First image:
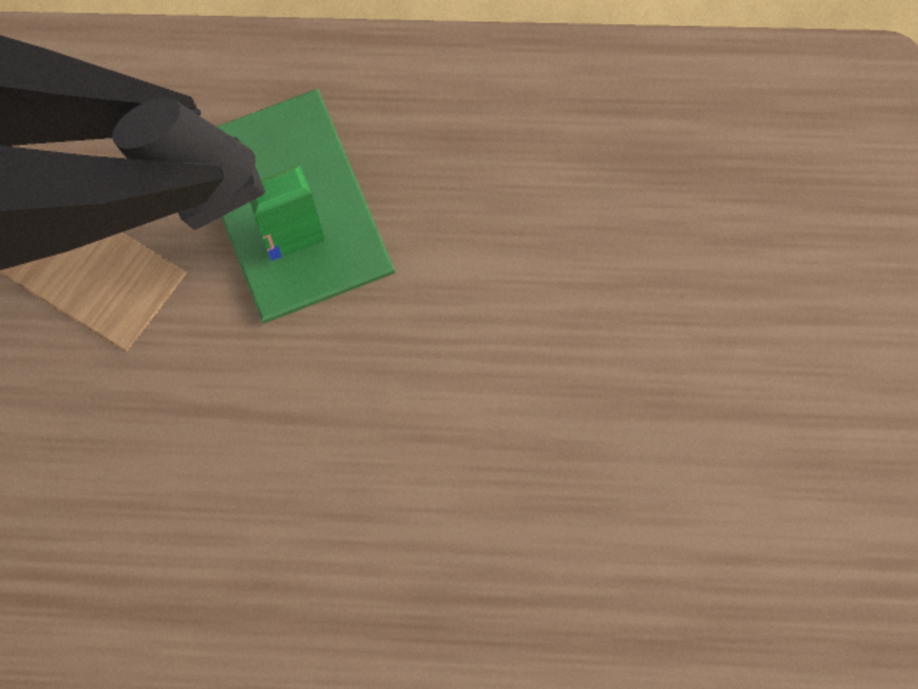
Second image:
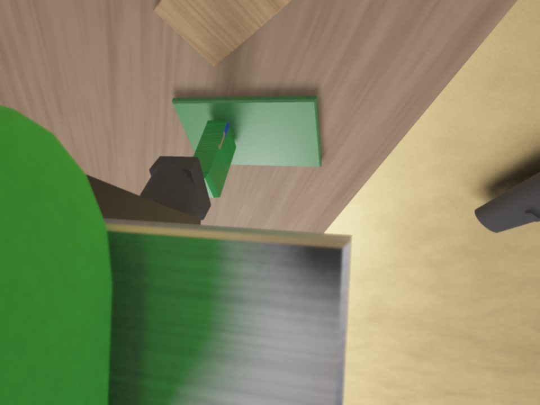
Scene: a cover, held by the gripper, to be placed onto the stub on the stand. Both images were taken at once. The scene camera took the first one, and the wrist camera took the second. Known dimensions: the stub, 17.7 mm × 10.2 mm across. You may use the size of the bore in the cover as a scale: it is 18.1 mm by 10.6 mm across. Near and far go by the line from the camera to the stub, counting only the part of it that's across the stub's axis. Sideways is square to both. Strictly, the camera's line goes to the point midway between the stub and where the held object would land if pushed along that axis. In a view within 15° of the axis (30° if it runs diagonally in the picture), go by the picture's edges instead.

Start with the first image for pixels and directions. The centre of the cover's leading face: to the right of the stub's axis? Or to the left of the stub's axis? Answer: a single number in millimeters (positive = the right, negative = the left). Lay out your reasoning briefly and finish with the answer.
Leading end at (220, 188), stub at (276, 186)
Gap along the axis ≈ 9.5 mm
Pushed straight on, it lands at (226, 203)
Its miss has a component of 53.6 px to the left
Scale that way ≈ 3.43 px/mm
Offset = 53.6 / 3.43 = 15.6 mm
=> -15.6
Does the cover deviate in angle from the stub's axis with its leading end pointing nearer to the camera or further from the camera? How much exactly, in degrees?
1° further
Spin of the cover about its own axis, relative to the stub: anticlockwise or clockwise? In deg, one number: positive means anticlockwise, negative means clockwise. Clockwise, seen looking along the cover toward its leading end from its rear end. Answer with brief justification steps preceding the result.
Across its leading end, its midline runs from (184, 207) to (257, 169)
Matched to the stub, that would run from (184, 207) to (257, 169)
So it's rolled about 0°
=> 0
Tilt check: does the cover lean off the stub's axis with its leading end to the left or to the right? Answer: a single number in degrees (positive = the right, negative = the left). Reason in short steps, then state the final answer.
Leading end at (220, 188)
50 mm back along its center line: (147, 124)
If it were straight, that would be at (190, 105)
The difference has a component of 46.3 px to the left
At about 3.76 px/mm, that's 46.3 / 3.76 = 12.3 mm
Its rear end leans asin(12.3 / 50) = 14° that way, so its leading end points to the right
=> 14
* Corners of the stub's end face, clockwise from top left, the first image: (251, 186), (295, 169), (302, 186), (258, 203)
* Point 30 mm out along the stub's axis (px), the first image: (261, 138)
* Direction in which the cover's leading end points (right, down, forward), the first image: [0.29, 0.28, 0.92]
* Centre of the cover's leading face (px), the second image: (186, 181)
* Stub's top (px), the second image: (202, 188)
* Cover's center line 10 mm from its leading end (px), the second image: (176, 197)
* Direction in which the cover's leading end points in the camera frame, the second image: [0.21, -0.63, 0.75]
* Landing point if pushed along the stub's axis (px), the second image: (193, 164)
